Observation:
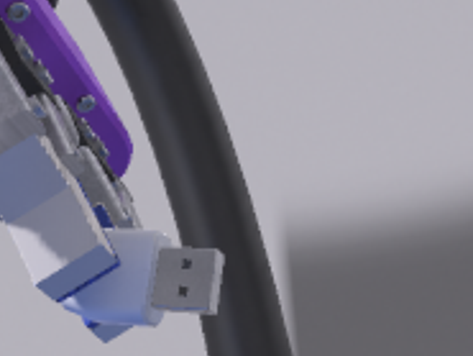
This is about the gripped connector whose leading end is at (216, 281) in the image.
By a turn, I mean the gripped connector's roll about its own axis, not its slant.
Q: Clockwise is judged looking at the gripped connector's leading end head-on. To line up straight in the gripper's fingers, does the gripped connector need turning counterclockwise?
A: No
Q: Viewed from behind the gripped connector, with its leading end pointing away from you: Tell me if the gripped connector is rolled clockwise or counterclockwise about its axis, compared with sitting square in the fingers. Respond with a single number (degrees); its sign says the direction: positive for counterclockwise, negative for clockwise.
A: -11
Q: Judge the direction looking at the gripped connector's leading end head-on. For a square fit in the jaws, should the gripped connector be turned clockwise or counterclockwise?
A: Clockwise
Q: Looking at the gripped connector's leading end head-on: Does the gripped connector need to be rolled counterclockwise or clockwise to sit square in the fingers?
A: Clockwise
